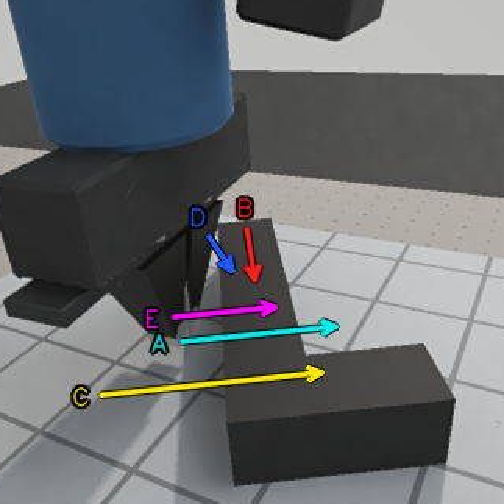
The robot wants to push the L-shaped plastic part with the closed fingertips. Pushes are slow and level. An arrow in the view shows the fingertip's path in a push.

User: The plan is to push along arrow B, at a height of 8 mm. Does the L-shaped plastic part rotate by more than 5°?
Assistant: No.
